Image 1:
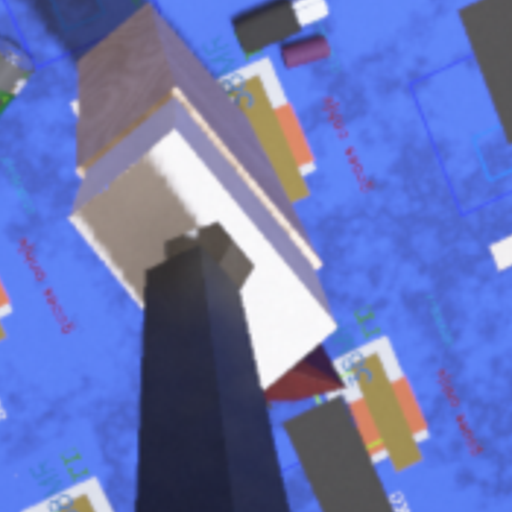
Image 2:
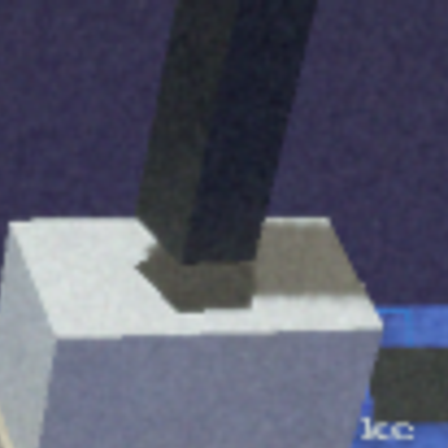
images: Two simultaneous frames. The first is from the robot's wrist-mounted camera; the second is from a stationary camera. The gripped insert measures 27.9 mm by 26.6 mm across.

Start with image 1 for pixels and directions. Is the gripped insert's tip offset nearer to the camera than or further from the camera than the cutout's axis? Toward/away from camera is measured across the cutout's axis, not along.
further
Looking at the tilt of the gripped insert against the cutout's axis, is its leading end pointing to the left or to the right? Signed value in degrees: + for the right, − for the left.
-1
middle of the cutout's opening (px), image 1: [206, 269]
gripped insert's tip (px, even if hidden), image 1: [189, 293]
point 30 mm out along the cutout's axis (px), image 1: [210, 321]
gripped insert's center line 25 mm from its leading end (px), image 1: [193, 339]
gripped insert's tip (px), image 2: [199, 232]
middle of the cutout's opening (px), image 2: [199, 277]
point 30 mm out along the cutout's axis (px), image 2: [225, 157]
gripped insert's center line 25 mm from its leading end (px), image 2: [221, 132]
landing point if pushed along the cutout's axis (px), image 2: [193, 260]
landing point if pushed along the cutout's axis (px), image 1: [189, 282]
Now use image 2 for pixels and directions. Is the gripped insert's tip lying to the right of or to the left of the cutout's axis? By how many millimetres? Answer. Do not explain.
2.1 mm left
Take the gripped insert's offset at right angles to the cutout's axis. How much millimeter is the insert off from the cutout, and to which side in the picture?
2.1 mm to the left
